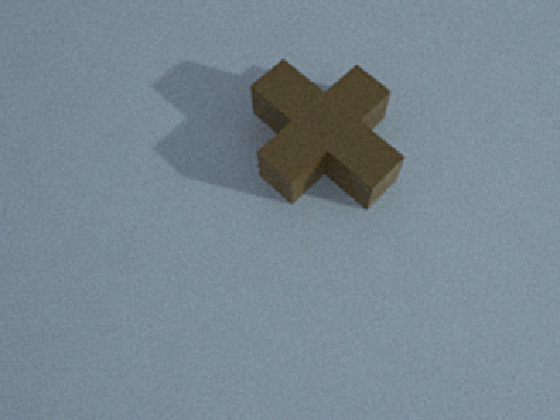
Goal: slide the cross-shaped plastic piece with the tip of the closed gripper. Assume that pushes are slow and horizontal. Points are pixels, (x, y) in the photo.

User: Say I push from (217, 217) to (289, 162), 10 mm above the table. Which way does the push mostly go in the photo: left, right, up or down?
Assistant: right

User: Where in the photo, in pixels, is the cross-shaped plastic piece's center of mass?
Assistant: (324, 133)

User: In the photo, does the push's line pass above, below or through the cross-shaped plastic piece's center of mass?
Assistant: Through it

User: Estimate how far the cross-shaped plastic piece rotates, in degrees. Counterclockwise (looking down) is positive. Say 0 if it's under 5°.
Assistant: 0
